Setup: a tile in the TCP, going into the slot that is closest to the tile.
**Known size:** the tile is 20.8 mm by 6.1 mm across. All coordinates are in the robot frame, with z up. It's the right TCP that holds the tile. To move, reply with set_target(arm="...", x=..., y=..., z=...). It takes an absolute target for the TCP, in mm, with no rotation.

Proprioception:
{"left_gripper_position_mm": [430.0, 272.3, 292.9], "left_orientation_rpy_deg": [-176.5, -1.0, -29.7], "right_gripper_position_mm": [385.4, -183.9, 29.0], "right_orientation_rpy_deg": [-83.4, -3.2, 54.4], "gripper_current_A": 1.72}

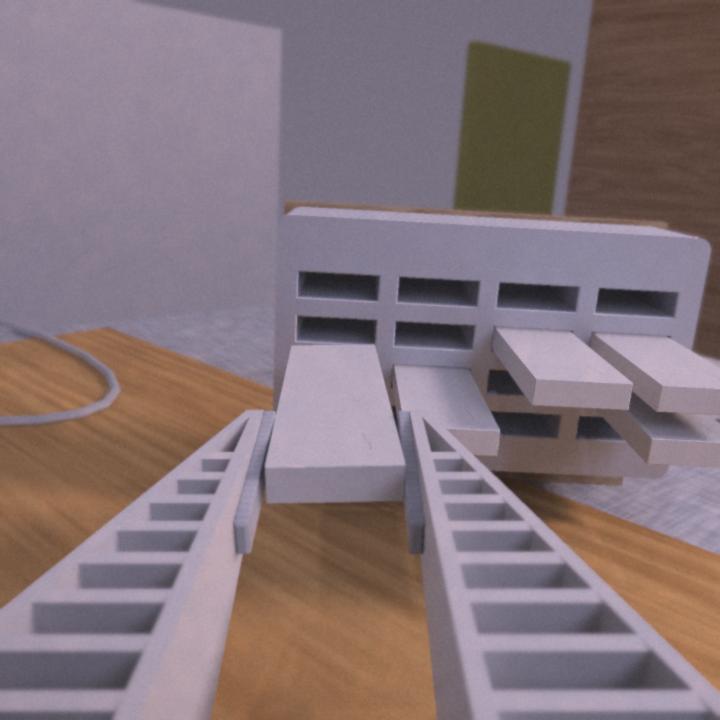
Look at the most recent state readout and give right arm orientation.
[-83.4, -3.2, 54.4]

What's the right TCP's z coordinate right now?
29.0 mm
